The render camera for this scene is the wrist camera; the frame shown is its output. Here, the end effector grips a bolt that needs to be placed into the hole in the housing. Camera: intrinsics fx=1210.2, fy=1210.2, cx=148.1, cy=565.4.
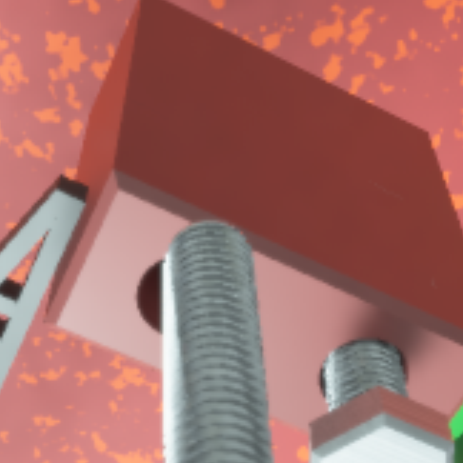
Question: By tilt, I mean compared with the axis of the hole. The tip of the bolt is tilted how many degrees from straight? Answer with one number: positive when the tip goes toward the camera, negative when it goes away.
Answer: +2°

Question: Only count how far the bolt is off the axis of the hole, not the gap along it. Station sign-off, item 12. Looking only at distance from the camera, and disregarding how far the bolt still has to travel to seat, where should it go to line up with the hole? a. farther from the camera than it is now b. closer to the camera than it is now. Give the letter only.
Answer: a

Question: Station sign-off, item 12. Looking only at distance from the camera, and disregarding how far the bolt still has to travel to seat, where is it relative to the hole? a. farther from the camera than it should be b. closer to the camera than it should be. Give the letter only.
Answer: b

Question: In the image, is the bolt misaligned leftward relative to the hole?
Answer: No

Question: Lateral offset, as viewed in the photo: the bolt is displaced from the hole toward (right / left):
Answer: Right

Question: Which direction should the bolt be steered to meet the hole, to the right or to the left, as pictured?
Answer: It should be steered to the left.

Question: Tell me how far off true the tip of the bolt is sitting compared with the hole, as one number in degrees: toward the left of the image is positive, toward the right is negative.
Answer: 2°

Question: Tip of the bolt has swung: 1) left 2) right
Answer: 1

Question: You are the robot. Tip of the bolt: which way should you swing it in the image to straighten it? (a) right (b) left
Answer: a
